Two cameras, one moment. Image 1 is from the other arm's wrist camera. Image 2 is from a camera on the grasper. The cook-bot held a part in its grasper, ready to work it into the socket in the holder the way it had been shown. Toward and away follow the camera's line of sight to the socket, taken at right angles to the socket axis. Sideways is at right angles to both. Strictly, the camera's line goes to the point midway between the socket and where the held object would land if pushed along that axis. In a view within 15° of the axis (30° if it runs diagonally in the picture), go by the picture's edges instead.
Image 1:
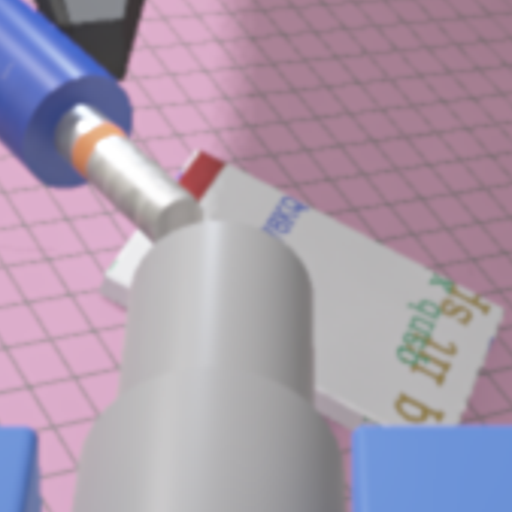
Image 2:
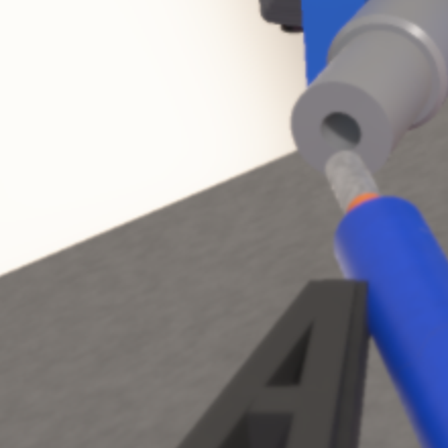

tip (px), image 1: (178, 225)
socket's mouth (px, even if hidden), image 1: (221, 299)
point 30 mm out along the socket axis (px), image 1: (236, 30)
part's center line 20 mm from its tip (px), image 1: (29, 85)
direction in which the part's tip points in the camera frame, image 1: [0.54, 0.26, -0.80]
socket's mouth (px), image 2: (340, 131)
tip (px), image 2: (344, 167)
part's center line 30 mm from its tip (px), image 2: (441, 357)
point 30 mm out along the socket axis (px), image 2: (211, 294)
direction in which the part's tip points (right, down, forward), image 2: [-0.31, -0.40, 0.86]
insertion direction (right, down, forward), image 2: [0.25, -0.38, 0.89]
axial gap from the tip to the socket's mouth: 7.1 mm
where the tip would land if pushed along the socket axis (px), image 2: (368, 134)
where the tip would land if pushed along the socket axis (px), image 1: (171, 300)
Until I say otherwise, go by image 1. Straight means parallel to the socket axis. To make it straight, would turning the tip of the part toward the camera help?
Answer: No
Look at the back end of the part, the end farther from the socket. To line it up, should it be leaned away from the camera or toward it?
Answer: Toward it
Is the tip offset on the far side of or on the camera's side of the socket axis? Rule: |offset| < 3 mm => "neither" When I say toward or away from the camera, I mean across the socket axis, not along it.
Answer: neither
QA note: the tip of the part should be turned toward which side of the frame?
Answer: Left
